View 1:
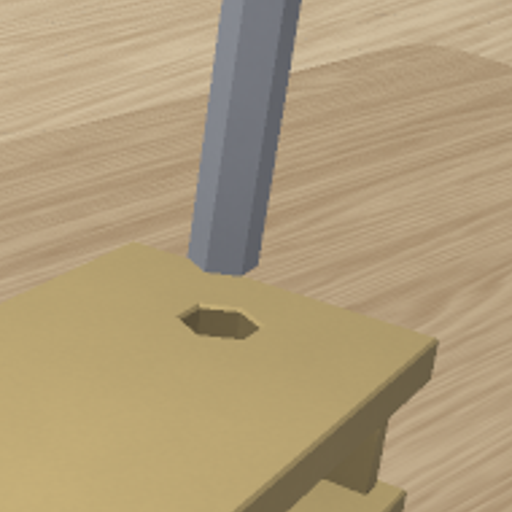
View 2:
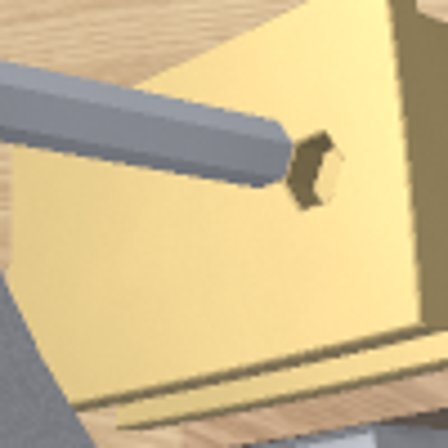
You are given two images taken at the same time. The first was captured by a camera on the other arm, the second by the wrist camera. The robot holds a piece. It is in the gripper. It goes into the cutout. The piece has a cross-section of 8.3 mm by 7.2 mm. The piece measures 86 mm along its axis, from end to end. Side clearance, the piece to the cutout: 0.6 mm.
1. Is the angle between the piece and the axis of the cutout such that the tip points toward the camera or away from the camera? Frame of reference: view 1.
Away
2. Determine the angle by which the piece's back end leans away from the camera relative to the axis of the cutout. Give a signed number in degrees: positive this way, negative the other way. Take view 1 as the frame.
-2
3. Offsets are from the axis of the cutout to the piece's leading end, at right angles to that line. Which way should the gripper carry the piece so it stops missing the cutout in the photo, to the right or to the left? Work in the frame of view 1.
It should carry it to the right.
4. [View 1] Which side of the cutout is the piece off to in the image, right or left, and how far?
Left, 0.6 mm
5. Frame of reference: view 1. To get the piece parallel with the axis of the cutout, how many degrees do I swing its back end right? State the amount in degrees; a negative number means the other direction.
-1
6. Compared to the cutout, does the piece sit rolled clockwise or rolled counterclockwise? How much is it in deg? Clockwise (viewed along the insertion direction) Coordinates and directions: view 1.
1 deg counterclockwise
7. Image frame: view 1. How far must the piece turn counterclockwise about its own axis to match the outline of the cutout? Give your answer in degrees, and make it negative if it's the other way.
-1
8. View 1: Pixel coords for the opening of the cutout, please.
(220, 321)
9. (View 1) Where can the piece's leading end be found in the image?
(222, 261)
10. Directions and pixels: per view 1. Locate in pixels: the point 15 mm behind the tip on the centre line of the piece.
(241, 138)
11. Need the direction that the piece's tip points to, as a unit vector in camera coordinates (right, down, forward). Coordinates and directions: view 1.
[-0.10, 0.88, 0.47]
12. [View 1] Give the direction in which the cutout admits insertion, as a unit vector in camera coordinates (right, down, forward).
[-0.09, 0.90, 0.43]
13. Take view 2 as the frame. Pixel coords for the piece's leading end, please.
(269, 154)
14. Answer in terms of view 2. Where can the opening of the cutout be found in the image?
(311, 171)
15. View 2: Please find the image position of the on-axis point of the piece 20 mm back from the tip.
(140, 129)
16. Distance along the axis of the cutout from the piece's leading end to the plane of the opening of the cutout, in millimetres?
7.4 mm
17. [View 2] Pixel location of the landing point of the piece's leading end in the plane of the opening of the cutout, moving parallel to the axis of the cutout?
(311, 165)
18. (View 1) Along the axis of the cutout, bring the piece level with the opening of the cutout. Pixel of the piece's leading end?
(215, 319)
